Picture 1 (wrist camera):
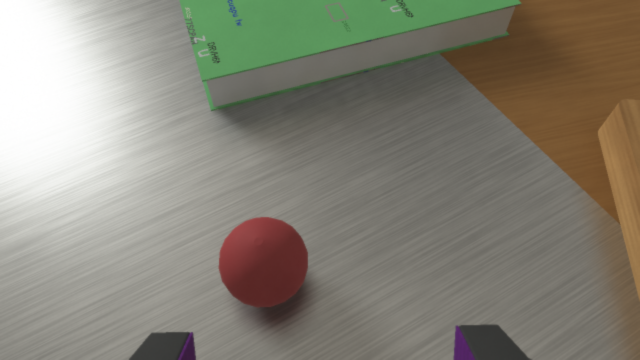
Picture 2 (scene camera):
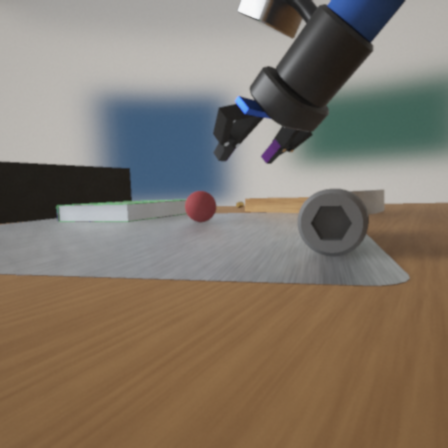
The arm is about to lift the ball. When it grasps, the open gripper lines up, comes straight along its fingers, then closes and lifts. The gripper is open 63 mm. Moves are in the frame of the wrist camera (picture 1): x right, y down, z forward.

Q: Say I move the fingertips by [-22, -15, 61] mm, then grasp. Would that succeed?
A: Yes.
